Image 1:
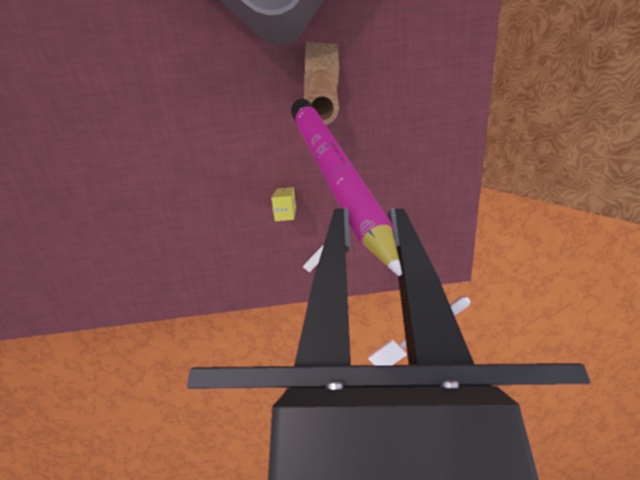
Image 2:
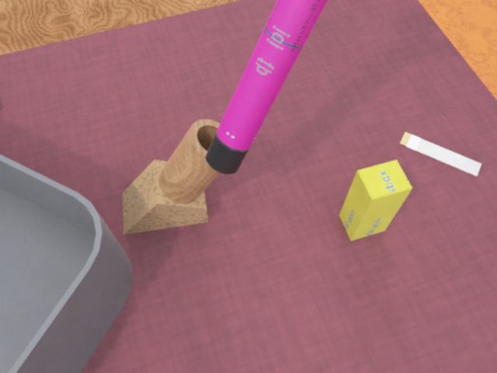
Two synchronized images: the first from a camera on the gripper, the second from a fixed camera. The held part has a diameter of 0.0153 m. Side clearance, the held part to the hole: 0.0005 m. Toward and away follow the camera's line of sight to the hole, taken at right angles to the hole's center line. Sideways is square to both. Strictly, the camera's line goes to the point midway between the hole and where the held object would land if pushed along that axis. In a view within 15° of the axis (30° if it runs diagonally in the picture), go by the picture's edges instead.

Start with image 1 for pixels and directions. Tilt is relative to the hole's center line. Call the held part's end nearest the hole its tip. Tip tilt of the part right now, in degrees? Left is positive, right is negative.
+16.4°

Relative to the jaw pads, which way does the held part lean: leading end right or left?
left
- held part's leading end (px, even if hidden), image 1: (301, 109)
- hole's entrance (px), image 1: (322, 108)
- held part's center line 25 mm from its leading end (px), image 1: (311, 126)
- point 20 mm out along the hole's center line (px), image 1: (322, 122)
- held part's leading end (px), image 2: (221, 163)
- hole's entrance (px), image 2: (213, 139)
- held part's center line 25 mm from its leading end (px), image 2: (244, 117)
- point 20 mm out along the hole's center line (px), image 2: (234, 112)
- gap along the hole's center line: 2.3 mm
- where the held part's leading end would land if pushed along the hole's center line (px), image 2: (218, 166)
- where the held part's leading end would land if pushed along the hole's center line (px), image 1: (301, 108)

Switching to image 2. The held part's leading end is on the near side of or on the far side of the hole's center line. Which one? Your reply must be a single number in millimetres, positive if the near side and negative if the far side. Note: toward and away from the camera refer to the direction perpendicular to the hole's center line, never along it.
+10.9

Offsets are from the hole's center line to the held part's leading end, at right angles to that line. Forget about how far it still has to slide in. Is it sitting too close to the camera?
Yes
